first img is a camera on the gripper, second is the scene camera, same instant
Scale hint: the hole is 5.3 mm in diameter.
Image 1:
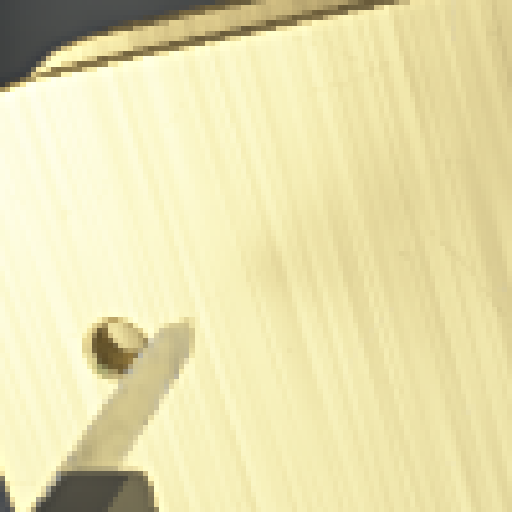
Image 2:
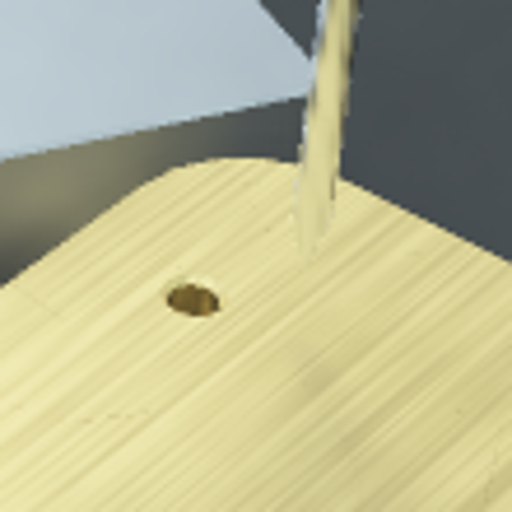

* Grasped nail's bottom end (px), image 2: (304, 268)

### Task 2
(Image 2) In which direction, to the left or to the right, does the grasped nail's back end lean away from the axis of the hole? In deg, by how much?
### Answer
0°
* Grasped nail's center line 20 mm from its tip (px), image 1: (131, 406)
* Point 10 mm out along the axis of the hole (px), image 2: (203, 218)
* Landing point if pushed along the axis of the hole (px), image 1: (206, 295)
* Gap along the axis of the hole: 7.0 mm

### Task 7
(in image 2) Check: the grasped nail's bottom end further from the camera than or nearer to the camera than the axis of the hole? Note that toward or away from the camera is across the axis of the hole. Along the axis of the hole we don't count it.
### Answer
Nearer

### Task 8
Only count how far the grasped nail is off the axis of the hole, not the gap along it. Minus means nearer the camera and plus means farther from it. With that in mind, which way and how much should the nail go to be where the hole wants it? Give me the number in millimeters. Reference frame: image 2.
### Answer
+2.0 mm
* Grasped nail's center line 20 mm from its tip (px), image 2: (326, 105)
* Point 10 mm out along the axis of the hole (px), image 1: (87, 389)
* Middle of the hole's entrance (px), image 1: (116, 350)
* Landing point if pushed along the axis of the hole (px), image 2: (296, 322)
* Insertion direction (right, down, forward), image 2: [-0.01, 0.82, 0.57]
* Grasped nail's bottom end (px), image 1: (189, 320)
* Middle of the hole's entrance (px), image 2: (194, 295)
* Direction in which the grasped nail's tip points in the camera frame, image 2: [0.00, 0.82, 0.57]
